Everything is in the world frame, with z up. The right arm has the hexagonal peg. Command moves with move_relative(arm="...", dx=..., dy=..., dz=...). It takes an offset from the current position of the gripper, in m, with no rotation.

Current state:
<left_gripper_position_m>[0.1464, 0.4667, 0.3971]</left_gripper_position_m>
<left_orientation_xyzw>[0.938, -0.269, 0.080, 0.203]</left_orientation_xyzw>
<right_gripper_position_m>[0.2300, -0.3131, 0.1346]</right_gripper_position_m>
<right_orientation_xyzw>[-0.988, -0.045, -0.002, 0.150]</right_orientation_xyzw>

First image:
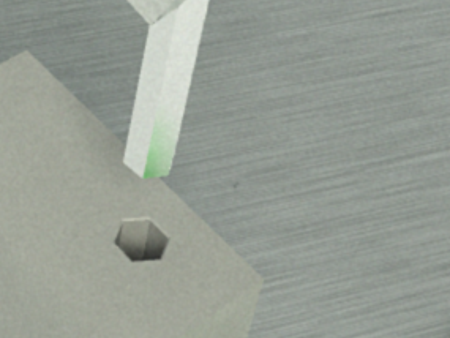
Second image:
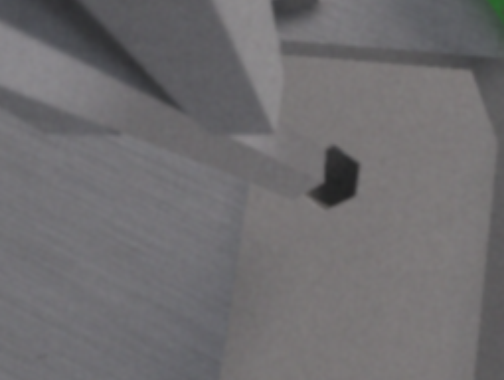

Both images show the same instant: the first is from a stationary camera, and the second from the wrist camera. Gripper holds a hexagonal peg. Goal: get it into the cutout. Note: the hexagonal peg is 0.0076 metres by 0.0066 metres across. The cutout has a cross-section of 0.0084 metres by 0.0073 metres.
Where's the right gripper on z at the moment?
0.1346
